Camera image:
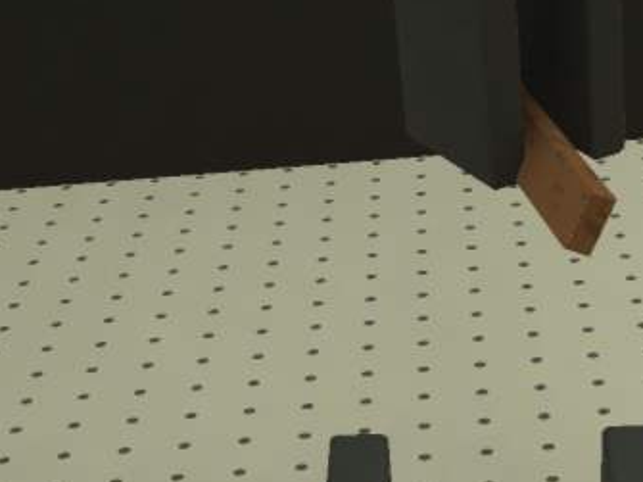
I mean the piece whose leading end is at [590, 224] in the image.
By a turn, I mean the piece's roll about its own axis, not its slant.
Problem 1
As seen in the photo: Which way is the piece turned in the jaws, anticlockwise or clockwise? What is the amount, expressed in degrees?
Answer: clockwise, 28°
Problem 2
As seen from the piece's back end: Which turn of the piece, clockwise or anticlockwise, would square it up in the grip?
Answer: clockwise
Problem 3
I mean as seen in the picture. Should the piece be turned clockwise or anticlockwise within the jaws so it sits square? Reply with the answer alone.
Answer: anticlockwise
